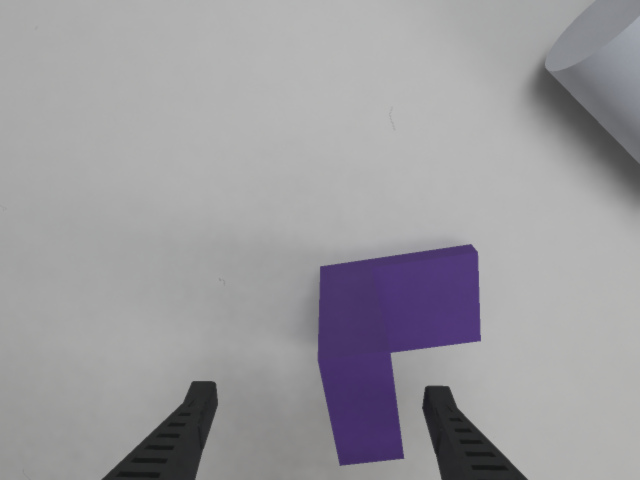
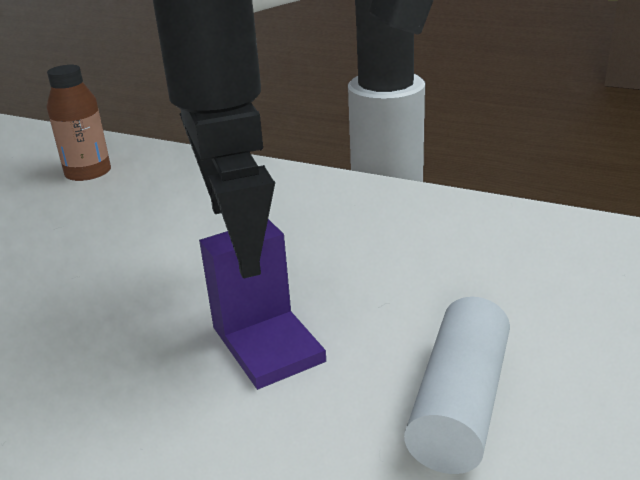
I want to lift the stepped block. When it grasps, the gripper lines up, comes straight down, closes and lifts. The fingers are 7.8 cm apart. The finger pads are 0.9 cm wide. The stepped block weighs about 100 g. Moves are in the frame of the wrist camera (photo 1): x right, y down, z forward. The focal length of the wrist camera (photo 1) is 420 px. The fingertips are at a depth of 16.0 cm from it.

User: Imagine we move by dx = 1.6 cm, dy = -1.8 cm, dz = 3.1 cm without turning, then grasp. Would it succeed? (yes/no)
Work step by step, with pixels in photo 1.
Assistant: Open fingertips: (268, 329) and (441, 333)
Their height above the table: 2.7 cm
Way in: clear.
The fingers overlap it by 4.6 cm from their tips.
Width at the pads: 2.6 cm
Once gripped, the pads press on it about 10° from head-on.
Weight: about 100 g
Center of mass: (372, 337), 0.9 cm horizontally from the middle of where it's gripped
The pads can hold that.
Answer: yes

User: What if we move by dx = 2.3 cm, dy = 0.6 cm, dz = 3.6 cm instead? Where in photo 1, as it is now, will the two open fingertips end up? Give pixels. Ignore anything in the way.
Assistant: (285, 377) and (453, 380)

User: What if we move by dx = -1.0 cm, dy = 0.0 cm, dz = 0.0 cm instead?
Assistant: (190, 393) and (396, 397)

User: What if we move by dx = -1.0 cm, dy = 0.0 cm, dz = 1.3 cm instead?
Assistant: (201, 381) and (391, 385)

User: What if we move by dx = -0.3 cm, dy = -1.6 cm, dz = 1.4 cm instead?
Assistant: (219, 341) and (408, 345)
